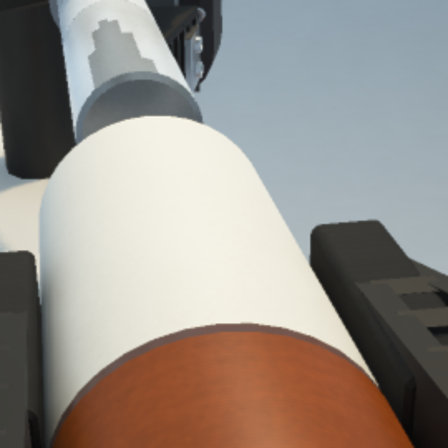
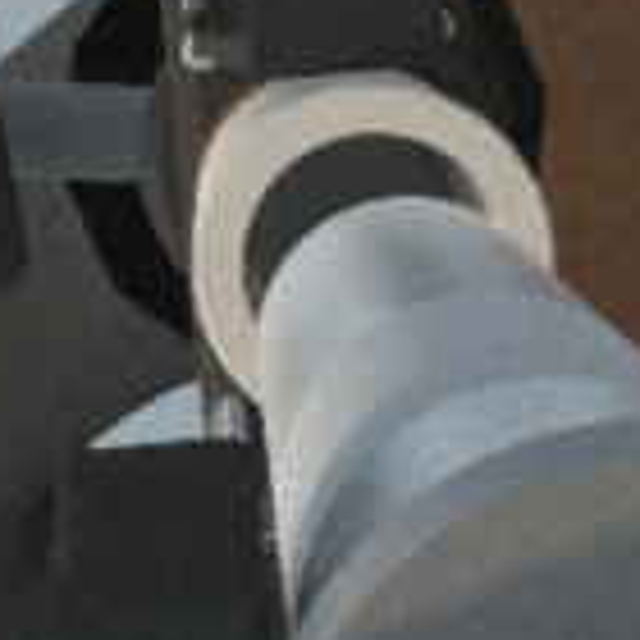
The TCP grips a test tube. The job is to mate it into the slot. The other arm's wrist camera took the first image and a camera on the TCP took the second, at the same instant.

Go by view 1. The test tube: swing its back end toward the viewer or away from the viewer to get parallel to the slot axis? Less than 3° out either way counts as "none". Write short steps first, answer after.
Leading end at [139, 135]
50 mm back along its center line: [114, 54]
If it were straight, that would be at [114, 54]
The difference has a component of 0.2 px away from the viewer
At about 4.38 px/mm, that's 0.2 / 4.38 = 0.0 mm
Its back end leans asin(0.0 / 50) = 0° that way
So: none
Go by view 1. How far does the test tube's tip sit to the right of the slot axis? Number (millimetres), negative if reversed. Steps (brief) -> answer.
Leading end at [139, 135], slot at [151, 221]
Gap along the axis ≈ 33.5 mm
Pushed straight in, it lands at [166, 220]
Its miss has a component of 14.4 px to the right
Scale that way ≈ 7.26 px/mm
Offset = 14.4 / 7.26 = 2.0 mm
So: 2.0
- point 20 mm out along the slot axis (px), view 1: [136, 166]
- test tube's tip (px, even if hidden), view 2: [406, 345]
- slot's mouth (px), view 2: [374, 265]
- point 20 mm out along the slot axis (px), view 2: [390, 295]
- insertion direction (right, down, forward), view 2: [-0.01, -0.14, 0.99]
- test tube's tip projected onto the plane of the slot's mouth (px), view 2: [377, 288]
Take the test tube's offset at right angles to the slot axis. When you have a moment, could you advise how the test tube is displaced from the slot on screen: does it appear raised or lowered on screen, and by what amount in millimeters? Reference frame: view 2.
Lowered, 2.0 mm
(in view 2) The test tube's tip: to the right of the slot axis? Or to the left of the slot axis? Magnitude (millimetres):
right, 0.3 mm
